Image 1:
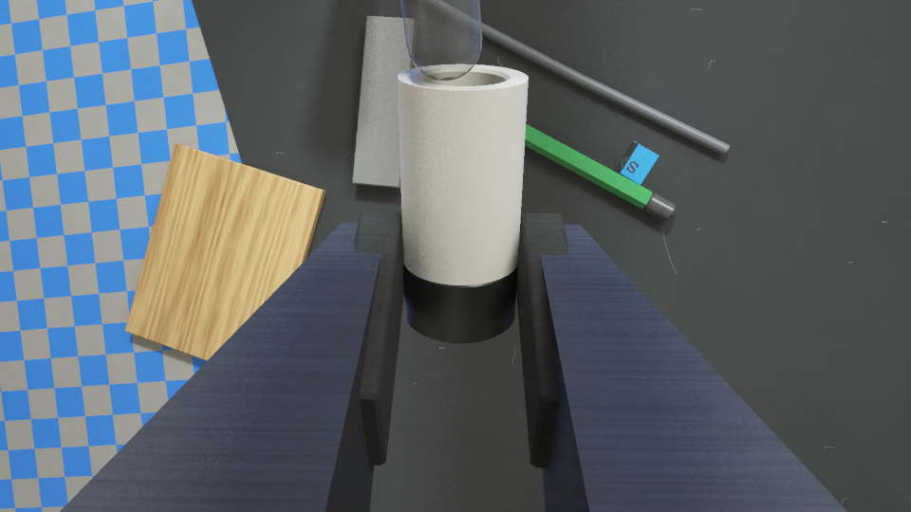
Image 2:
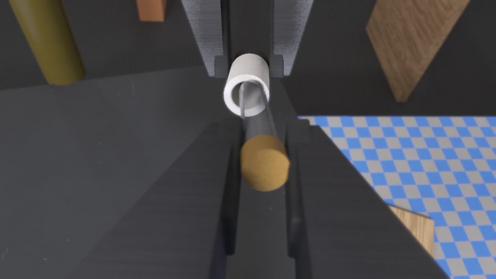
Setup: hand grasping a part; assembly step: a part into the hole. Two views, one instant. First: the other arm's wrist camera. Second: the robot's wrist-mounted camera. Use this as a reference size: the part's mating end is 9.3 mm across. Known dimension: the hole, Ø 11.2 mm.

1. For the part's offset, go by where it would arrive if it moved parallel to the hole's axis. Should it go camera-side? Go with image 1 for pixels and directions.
No.

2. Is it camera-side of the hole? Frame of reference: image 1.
Yes.

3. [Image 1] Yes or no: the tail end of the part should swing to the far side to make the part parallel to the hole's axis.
yes

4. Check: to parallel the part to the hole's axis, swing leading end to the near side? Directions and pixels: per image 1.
yes

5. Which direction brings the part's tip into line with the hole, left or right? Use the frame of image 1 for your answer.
right

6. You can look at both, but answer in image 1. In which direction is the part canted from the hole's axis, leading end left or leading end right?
right

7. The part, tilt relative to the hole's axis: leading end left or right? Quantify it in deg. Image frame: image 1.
6.0° right

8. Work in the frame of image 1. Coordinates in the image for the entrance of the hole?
(462, 76)

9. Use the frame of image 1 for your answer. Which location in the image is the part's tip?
(448, 79)

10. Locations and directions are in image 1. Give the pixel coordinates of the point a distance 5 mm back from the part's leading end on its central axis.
(444, 38)

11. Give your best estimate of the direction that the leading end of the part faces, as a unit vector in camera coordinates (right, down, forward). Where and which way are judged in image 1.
[0.10, 0.87, 0.48]

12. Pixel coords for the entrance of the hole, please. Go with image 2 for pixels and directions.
(246, 96)

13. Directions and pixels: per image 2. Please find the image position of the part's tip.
(251, 88)

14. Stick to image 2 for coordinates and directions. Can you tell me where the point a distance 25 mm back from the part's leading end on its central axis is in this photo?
(255, 114)

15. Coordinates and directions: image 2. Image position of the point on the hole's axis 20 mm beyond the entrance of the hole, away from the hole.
(243, 119)

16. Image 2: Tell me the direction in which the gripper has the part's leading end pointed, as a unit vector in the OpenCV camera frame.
[-0.05, -0.45, 0.89]

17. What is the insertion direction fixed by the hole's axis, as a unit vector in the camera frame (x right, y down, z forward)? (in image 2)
[0.05, -0.49, 0.87]

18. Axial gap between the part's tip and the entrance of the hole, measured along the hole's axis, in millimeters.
0.3 mm

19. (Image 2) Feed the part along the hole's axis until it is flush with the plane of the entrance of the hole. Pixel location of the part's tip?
(251, 88)

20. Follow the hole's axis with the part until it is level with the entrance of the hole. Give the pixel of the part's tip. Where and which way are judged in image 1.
(448, 81)

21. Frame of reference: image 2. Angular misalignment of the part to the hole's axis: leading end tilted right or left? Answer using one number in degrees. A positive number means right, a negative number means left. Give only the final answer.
-5.5

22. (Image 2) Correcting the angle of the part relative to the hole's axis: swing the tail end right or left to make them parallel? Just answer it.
left
